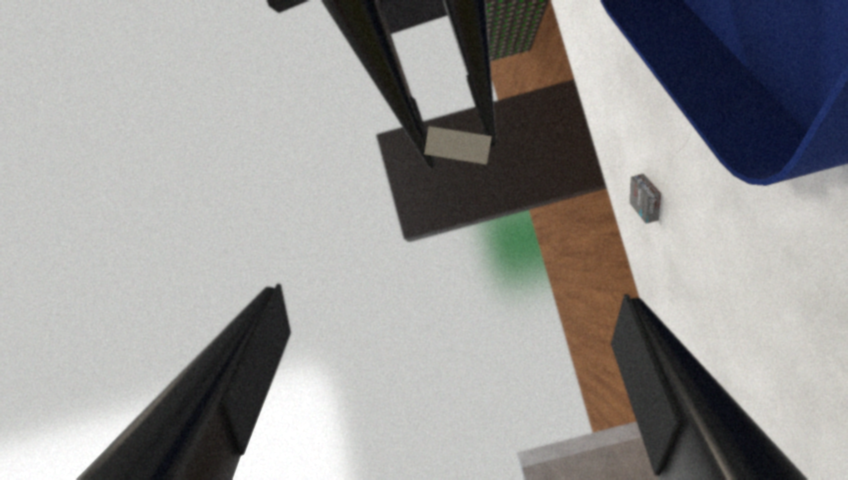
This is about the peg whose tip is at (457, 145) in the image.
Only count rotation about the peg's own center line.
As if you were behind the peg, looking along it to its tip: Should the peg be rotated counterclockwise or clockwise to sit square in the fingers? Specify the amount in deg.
29 deg clockwise
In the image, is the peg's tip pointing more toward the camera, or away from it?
toward
